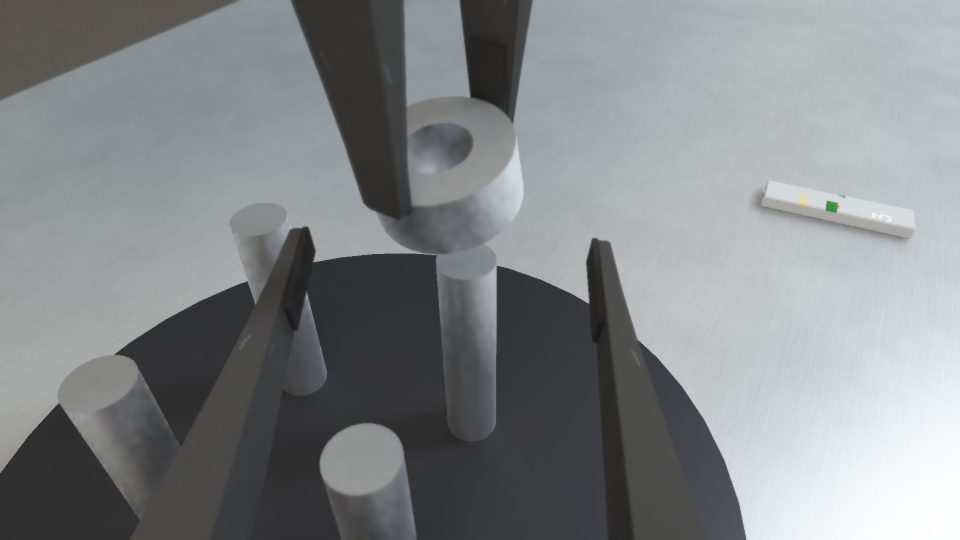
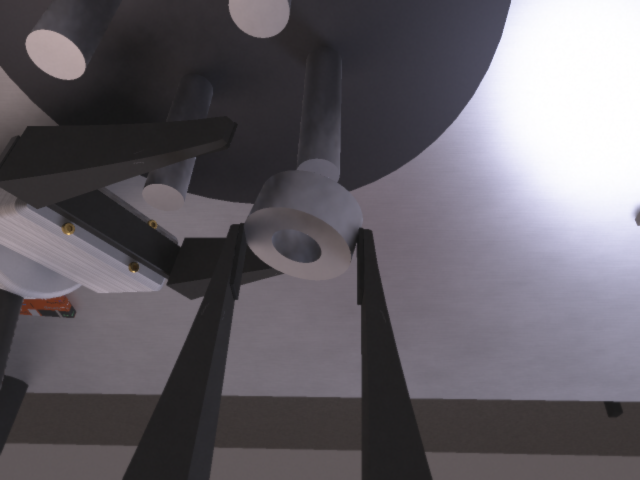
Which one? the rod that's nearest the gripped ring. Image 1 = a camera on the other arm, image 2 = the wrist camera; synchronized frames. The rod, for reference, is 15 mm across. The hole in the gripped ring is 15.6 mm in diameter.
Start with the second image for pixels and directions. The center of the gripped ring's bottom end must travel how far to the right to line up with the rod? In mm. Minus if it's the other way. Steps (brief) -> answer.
Leading end at [311, 209], rod at [317, 174]
Gap along the axis ≈ 18.2 mm
Pushed straight on, it lands at [313, 168]
Its miss has a component of 4.4 px to the left
Scale that way ≈ 2.94 px/mm
Offset = 4.4 / 2.94 = 1.5 mm
Answer: 1.5

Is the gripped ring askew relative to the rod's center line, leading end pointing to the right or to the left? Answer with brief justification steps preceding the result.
Leading end at [311, 209]
10 mm back along its center line: [301, 233]
If it were straight, that would be at [309, 234]
The difference has a component of 7.9 px to the left
At about 3.28 px/mm, that's 7.9 / 3.28 = 2.4 mm
Its rear end leans asin(2.4 / 10) = 14° that way, so its leading end points to the right
Answer: right

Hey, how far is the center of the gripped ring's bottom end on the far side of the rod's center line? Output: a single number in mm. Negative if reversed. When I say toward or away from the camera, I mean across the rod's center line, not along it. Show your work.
The second image: leading end at [311, 209], rod at [317, 174]
The first image: leading end at [450, 197], rod at [466, 259]
Let g be the gap along the axis, d the offset away from the second image's camera, and s the offset to the right in the second image
s ≈ -1.5 mm
In the second image it looks 11.0 mm out along the axis: 0.71 g + 0.7 d = 11.0
In the first image it looks 14.3 mm out along the axis: 0.77 g - 0.38 d + 0.51 s = 14.3
Solving: g = 18.2 mm, d = -2.8 mm
Answer: -2.8
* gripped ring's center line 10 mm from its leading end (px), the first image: [441, 165]
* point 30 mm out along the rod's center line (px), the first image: [462, 153]
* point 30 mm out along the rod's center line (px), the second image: [313, 245]
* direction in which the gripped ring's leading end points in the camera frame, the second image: [0.27, -0.77, 0.57]
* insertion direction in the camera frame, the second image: [0.03, -0.82, 0.58]
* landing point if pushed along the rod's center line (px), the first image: [453, 259]
